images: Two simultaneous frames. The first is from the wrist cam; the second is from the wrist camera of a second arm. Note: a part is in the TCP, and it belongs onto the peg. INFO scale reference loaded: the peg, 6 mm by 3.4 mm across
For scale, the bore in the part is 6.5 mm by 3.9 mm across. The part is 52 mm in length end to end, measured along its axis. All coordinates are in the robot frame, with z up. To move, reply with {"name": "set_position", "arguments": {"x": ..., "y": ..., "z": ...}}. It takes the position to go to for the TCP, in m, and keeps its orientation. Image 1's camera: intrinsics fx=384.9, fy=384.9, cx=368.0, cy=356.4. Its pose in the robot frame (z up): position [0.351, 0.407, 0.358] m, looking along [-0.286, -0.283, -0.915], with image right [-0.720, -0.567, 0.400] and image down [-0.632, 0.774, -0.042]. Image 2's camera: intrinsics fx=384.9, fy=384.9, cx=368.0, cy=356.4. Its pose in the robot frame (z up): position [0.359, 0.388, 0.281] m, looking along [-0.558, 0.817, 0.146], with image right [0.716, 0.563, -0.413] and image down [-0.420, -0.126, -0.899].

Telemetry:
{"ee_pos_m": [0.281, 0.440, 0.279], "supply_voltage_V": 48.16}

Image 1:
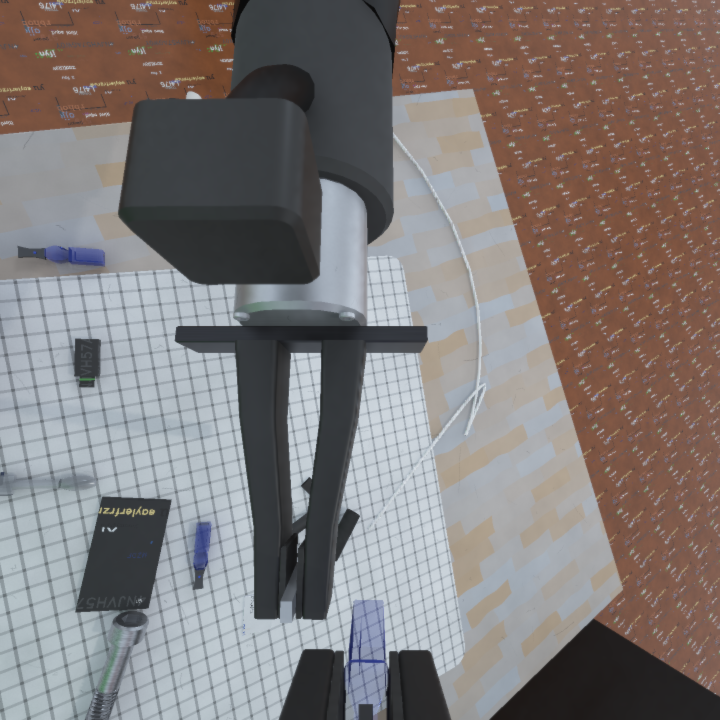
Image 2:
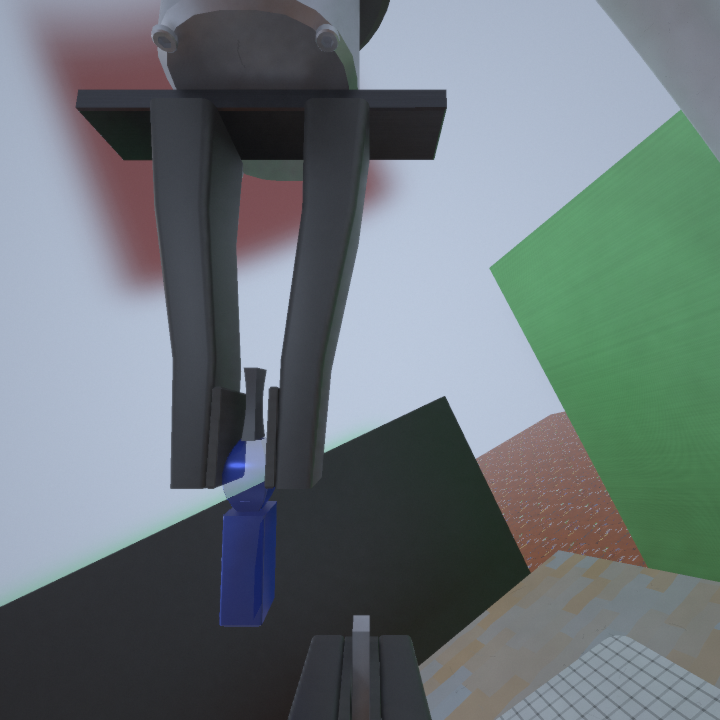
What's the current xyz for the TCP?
[0.281, 0.440, 0.279]
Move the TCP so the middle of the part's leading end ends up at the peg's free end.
{"name": "set_position", "arguments": {"x": 0.298, "y": 0.452, "z": 0.267}}
